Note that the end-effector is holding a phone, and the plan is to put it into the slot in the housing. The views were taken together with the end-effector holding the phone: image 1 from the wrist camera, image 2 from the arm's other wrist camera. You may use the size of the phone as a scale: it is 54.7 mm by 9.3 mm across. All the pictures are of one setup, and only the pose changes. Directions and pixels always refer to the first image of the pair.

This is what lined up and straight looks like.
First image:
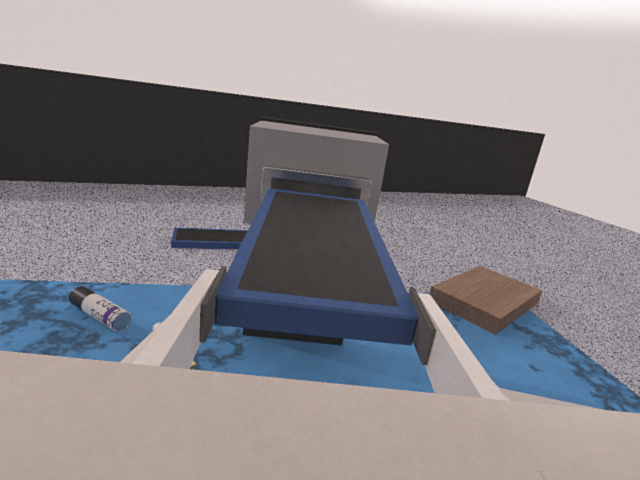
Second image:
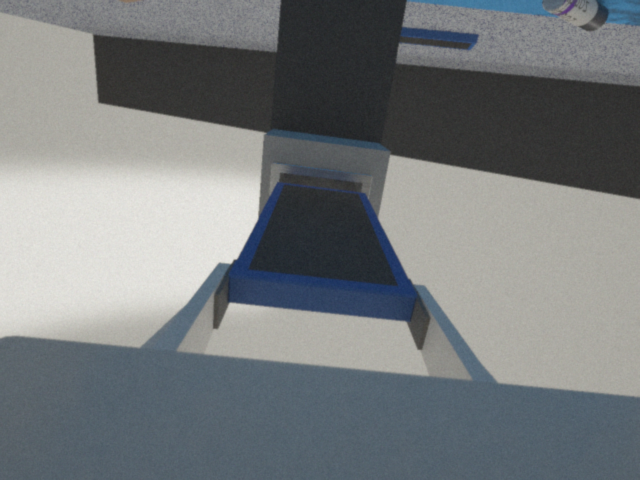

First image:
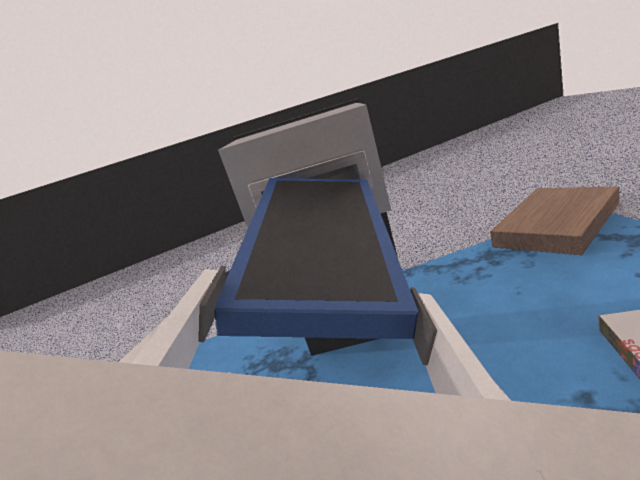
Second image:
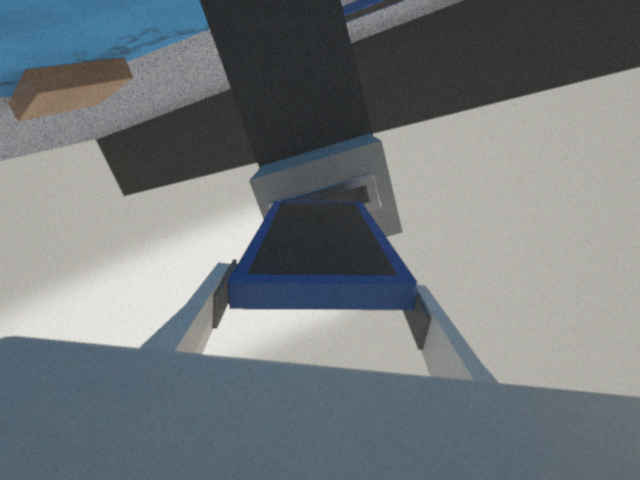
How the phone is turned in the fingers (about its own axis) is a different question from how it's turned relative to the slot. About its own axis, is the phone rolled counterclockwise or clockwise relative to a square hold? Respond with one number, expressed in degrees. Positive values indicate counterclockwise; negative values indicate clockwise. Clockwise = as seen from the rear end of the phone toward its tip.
+6
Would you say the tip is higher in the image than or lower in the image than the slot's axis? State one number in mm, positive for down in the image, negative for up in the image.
-1
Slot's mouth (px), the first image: (311, 187)
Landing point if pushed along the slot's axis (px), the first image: (318, 185)
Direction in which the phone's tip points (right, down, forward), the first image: [0.00, -0.42, 0.91]
